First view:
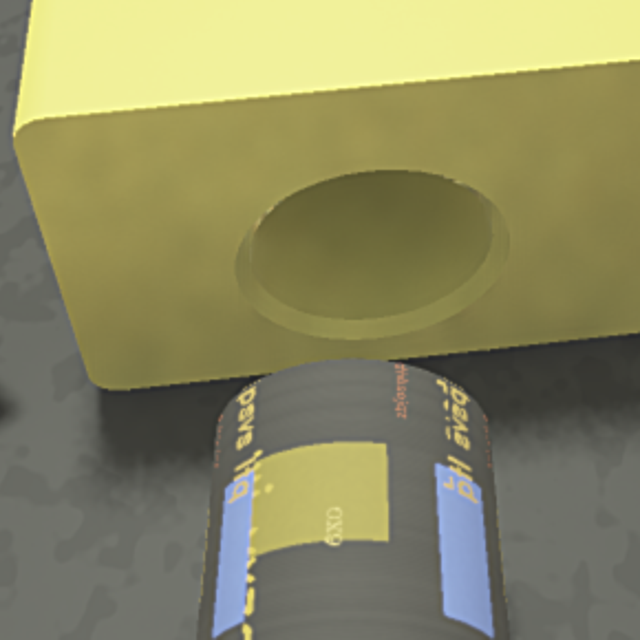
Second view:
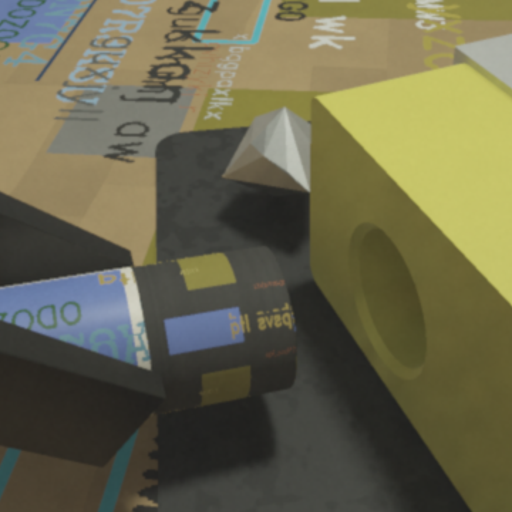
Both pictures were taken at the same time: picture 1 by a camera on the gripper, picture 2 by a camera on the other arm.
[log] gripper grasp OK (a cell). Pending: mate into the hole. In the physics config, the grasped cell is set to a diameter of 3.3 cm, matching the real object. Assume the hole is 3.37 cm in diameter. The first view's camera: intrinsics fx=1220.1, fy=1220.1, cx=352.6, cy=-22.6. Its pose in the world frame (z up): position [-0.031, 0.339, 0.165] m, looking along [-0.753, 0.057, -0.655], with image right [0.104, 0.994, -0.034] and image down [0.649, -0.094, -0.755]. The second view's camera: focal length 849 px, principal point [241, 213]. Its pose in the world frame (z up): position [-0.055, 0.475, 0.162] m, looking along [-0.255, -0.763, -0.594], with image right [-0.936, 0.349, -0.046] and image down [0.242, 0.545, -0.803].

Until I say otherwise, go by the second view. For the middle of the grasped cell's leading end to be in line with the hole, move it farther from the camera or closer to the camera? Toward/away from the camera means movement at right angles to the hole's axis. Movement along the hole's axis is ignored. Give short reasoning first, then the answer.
The second view: tip at [276, 316], hole at [384, 300]
The first view: tip at [353, 437], hole at [373, 260]
Let g be the gap along the axis, d the offset away from the second view's camera, and s the offset downward in the second view
s ≈ -3.6 mm
In the second view it looks 24.6 mm out along the axis: 0.93 g + 0.38 d = 24.6
In the first view it looks -5.4 mm across the axis (right is positive): -0.74 d + 0.68 s = -5.4
Solving: g = 24.8 mm, d = 4.0 mm
Final answer: closer

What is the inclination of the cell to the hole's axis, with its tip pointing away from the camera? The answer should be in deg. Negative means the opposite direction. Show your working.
If it were straight, the cell would be seen about 75° from end-on
It's seen about 77° from end-on
Its rear end leans 77 - 75 = 2° farther from the camera, so its tip points closer to the camera
Final answer: -2

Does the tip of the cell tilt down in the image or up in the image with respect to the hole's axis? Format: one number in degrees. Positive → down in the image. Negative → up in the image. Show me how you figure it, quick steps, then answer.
Tip at [276, 316]
30 mm back along its center line: [147, 339]
If it were straight, that would be at [150, 353]
The difference has a component of 14.7 px up in the image
At about 4.54 px/mm, that's 14.7 / 4.54 = 3.2 mm
Its rear end leans asin(3.2 / 30) = 6° that way, so its tip points down in the image
Final answer: 6
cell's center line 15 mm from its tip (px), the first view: [353, 560]
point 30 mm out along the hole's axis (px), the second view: [264, 336]
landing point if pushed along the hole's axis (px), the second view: [373, 288]
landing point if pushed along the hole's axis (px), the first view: [334, 267]

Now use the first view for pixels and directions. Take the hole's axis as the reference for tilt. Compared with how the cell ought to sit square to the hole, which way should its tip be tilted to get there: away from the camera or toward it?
Toward it
